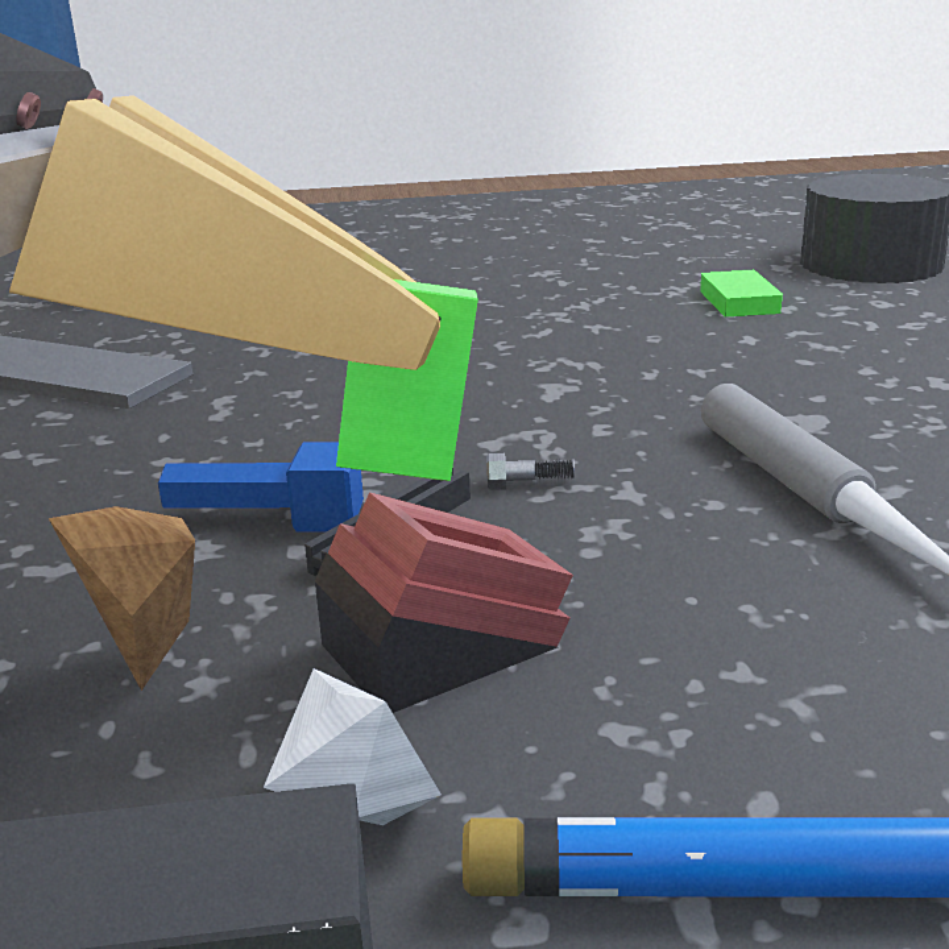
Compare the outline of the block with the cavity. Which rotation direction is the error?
Clockwise
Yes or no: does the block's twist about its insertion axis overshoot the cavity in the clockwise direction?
Yes
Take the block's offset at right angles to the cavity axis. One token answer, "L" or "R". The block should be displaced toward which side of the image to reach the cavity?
R
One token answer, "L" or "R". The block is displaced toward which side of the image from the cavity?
L
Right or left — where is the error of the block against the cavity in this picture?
Left
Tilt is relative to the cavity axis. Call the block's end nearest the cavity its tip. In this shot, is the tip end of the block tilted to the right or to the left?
It's tilted to the right.
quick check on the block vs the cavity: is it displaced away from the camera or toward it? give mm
toward the camera, 11 mm
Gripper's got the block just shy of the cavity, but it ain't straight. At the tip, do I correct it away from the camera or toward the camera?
Toward
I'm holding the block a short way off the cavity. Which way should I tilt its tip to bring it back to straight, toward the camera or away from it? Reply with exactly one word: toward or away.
toward
